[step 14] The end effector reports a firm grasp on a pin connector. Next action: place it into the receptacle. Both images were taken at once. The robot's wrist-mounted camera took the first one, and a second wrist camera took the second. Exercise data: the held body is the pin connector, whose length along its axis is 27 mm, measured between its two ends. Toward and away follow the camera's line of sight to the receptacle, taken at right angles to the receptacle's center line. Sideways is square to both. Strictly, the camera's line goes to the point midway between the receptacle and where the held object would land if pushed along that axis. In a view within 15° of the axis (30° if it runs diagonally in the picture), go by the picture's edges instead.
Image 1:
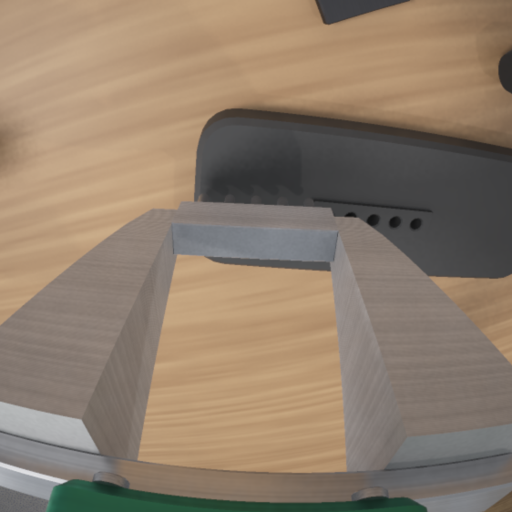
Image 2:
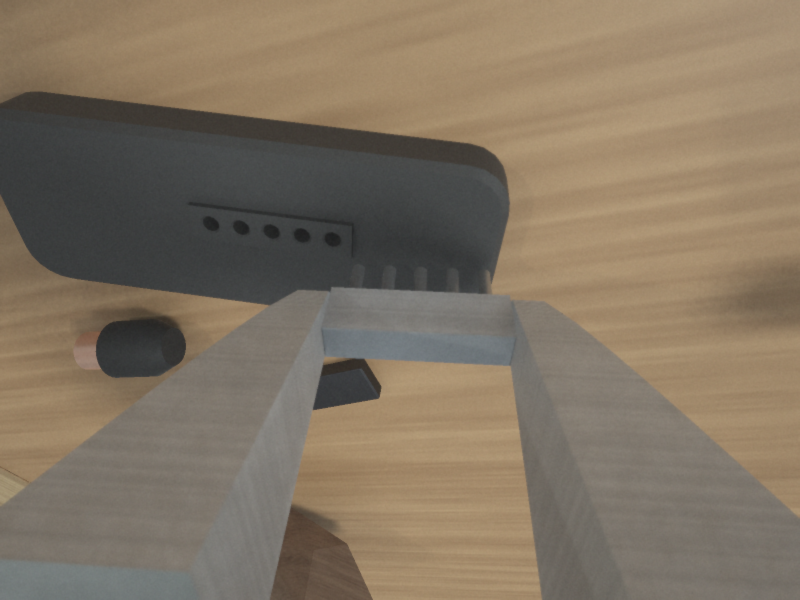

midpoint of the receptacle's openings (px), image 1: (373, 220)
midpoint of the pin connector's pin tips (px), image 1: (256, 200)
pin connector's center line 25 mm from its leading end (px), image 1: (254, 239)
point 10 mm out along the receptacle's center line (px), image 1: (382, 235)
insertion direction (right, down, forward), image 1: [0.00, -0.45, 0.89]
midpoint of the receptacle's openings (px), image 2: (270, 232)
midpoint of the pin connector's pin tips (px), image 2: (421, 271)
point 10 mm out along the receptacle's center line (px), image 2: (257, 254)
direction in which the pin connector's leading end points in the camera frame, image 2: [0.06, -0.65, 0.76]
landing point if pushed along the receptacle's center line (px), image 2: (421, 267)
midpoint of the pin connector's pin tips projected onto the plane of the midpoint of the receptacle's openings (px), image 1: (256, 197)
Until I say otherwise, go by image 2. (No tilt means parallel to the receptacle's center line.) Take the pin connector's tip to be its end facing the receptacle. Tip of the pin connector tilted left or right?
Left
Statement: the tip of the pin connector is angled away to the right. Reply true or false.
false
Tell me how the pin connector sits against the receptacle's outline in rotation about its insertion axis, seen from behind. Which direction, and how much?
Counterclockwise, 4 degrees
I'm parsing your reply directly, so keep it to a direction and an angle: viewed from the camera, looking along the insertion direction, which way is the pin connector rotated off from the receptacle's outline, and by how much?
counterclockwise 4°
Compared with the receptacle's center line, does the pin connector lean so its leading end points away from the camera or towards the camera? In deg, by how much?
0°
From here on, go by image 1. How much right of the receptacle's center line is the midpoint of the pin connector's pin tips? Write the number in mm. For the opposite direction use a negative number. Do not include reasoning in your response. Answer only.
-32.5
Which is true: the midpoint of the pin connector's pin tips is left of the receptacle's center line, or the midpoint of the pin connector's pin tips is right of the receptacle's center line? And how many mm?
left, 32.5 mm
